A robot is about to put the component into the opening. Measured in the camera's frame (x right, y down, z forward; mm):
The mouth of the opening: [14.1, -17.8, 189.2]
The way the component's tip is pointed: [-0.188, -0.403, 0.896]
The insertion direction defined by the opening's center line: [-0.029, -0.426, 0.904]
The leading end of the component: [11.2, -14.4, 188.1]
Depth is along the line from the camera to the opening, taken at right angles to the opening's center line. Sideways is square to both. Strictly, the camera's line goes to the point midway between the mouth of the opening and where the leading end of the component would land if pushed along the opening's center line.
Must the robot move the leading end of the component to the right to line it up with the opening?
yes
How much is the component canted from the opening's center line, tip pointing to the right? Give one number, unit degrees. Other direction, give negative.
-9
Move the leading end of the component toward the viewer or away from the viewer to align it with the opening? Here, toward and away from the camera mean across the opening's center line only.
toward
